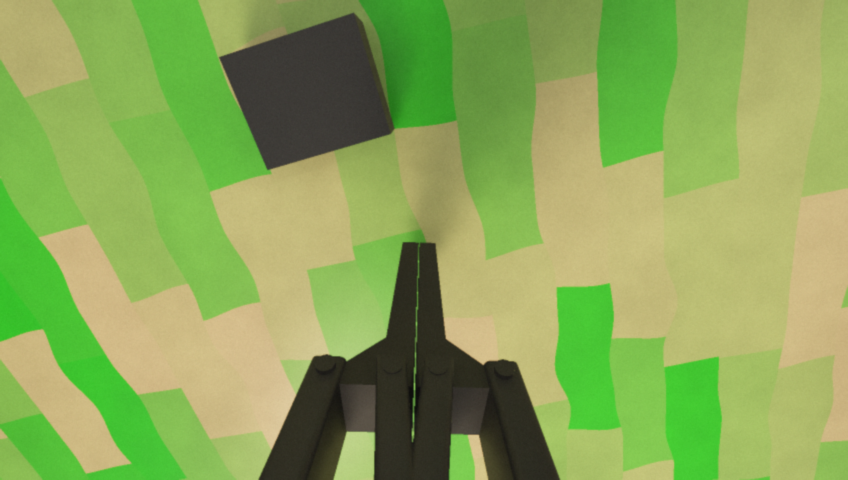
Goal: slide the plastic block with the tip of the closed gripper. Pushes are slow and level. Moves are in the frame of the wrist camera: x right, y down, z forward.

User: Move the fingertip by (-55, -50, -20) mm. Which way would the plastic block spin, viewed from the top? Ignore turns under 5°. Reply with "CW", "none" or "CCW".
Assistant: CW

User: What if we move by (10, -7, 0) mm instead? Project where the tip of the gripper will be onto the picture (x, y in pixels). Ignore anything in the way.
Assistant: (446, 246)

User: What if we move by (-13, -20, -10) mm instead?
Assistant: (379, 206)

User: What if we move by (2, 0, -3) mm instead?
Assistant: (423, 265)
